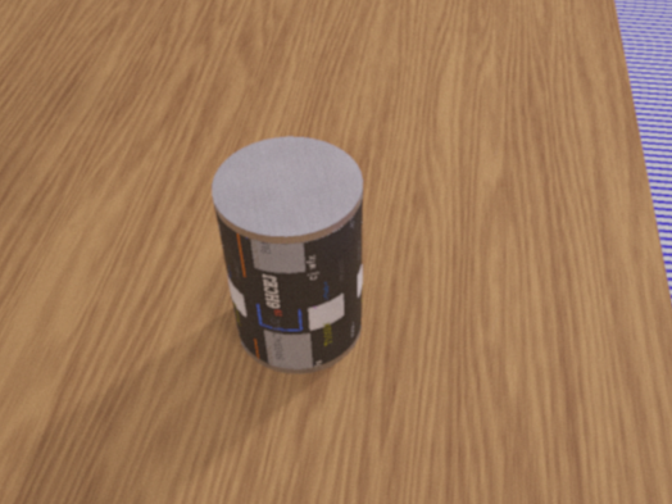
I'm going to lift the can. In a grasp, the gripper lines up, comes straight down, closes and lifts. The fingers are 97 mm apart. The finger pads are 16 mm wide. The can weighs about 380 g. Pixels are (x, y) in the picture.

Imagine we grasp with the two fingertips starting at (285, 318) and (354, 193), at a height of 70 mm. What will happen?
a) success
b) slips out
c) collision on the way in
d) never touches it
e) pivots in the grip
a
